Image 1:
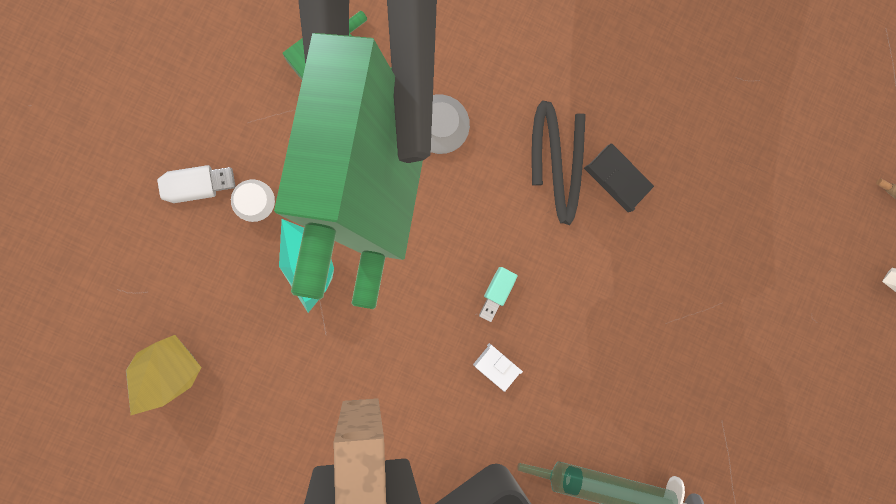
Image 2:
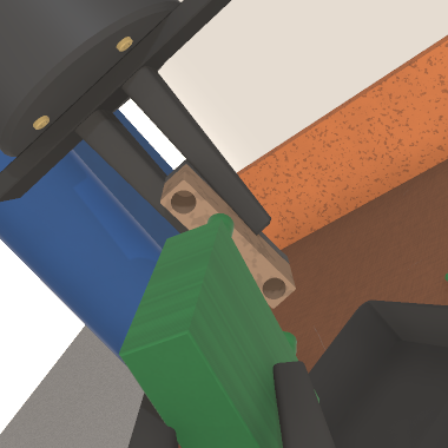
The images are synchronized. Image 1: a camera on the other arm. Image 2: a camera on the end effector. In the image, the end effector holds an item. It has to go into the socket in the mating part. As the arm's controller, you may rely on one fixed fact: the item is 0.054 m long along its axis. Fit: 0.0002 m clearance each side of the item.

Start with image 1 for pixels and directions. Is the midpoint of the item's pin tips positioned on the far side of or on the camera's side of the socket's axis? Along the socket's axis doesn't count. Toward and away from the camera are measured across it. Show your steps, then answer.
Image 1: leading end at [338, 303], socket at [359, 416]
Image 2: leading end at [253, 284], socket at [230, 246]
Let g be the gap along the axis, d the offset away from image 1's camera, and s the offset to the right in image 1
s ≈ -4.2 mm
In image 1 it looks 26.7 mm out along the axis: 0.98 g + 0.18 d = 26.7
In image 2 it looks 5.5 mm across the axis (right is positive): 0.67 d - 0.74 s = 5.5
Solving: g = 26.6 mm, d = 3.6 mm
Answer: far side
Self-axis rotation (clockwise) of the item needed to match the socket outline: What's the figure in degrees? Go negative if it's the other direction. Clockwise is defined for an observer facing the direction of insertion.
-18
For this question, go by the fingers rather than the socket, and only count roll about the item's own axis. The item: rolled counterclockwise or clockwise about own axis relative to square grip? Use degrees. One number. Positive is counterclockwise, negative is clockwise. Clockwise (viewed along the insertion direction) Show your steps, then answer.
Across its leading end, its midline runs from [326, 301] to [351, 305]
Square in the fingers, that would run from [329, 301] to [348, 304]
So it's rolled about 23° counterclockwise
Answer: 23
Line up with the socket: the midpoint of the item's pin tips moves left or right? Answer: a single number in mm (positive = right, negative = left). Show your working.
Leading end at [338, 303], socket at [359, 416]
Gap along the axis ≈ 26.5 mm
Pushed straight in, it lands at [341, 415]
Its miss has a component of 18.1 px left
Scale that way ≈ 4.33 px/mm
Offset = 18.1 / 4.33 = 4.2 mm
Answer: 4.2
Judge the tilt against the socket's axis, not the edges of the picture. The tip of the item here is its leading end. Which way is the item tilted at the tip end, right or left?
Left
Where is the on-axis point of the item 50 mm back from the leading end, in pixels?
[377, 107]
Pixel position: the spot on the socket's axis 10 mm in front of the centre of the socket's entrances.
[358, 373]
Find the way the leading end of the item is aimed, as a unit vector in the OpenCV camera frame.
[-0.17, 0.98, -0.12]
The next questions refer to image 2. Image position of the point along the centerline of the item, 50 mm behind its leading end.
[227, 437]
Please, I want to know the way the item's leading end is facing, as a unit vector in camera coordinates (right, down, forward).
[0.02, -0.40, 0.92]
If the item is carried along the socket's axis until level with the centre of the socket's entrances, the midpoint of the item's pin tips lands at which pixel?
[248, 244]
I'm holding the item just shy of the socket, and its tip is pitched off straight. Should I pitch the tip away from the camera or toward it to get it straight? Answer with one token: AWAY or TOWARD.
AWAY
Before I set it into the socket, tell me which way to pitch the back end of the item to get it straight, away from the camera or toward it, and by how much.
Toward the camera by 8°
